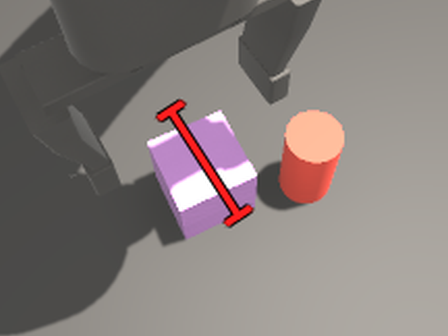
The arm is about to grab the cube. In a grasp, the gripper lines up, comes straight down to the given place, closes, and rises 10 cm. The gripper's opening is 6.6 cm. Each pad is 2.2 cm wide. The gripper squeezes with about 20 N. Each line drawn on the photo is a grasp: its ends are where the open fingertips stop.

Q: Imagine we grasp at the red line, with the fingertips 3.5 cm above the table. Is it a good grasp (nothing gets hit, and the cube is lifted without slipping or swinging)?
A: Yes
